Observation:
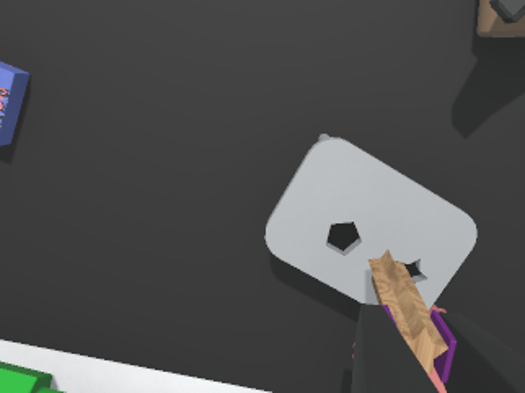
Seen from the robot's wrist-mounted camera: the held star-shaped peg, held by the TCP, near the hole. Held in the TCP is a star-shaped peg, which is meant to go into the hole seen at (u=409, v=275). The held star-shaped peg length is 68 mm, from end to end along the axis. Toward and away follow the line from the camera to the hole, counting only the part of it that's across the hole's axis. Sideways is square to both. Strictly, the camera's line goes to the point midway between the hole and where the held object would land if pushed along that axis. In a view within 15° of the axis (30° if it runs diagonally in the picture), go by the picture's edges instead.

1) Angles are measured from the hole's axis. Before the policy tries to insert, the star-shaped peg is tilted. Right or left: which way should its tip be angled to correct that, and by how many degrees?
Left, 2 degrees

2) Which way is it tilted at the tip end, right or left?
right

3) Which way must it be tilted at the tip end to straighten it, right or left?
left

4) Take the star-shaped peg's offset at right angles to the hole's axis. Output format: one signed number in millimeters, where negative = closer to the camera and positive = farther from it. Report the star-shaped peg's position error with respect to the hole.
-13.2

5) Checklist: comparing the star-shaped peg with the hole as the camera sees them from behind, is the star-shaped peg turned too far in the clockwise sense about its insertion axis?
No

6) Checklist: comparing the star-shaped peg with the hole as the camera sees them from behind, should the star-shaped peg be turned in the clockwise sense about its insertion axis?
Yes

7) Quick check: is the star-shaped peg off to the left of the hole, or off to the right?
It's off to the left.

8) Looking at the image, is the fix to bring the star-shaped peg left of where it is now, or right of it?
The fix is to bring it right.

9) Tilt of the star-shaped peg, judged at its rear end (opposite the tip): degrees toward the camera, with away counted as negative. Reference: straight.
2°

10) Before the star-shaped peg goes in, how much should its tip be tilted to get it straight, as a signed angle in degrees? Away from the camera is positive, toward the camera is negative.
-2°

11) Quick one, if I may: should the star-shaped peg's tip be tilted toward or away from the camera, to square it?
Toward
